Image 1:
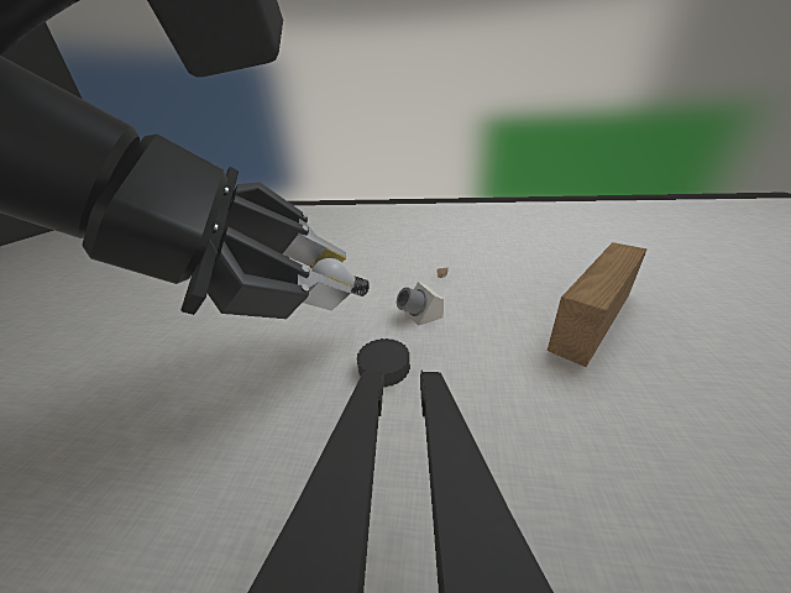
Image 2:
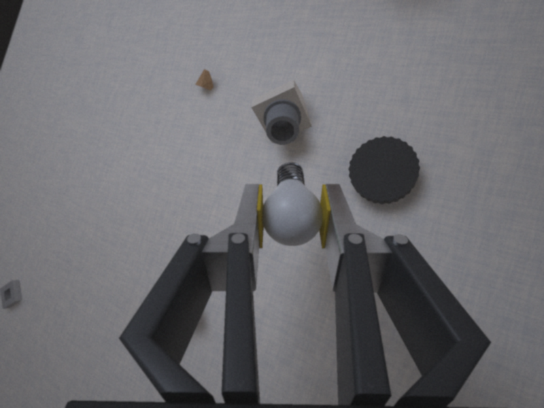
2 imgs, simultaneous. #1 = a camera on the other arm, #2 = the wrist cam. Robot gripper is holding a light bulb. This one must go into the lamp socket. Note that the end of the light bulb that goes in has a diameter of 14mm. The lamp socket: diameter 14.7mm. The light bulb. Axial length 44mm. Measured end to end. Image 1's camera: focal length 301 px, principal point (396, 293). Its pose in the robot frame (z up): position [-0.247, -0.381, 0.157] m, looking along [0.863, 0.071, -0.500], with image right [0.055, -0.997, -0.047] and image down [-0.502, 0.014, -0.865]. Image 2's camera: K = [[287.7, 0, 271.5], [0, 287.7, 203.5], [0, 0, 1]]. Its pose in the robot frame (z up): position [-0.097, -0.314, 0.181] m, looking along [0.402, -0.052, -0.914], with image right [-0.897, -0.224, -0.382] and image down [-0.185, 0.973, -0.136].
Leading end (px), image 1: (365, 288)
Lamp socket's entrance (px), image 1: (403, 298)
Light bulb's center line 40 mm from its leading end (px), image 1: (317, 273)
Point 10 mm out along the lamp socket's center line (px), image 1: (394, 295)
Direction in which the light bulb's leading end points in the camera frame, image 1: [0.78, 0.27, 0.57]
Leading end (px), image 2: (290, 172)
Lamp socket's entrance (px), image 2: (282, 131)
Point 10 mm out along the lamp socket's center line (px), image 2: (282, 140)
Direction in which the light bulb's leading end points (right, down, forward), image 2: [0.02, -0.71, 0.70]
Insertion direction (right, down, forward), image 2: [0.02, -0.72, 0.70]
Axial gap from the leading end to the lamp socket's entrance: 40.3 mm
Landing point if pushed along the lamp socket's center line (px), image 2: (288, 130)
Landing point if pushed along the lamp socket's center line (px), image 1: (404, 301)

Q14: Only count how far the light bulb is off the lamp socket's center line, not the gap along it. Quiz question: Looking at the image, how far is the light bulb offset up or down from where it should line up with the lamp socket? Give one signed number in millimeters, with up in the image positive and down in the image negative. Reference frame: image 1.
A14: -2.2 mm

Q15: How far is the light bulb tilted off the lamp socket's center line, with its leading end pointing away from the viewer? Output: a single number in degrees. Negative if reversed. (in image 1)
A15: 0

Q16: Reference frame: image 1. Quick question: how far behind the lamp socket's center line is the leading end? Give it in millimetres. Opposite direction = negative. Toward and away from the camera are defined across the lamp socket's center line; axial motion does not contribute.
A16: -3.0

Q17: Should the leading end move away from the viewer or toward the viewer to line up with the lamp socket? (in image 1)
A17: Away

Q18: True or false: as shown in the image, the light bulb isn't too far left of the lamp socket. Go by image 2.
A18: True

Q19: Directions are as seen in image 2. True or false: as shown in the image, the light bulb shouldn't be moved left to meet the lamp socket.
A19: False
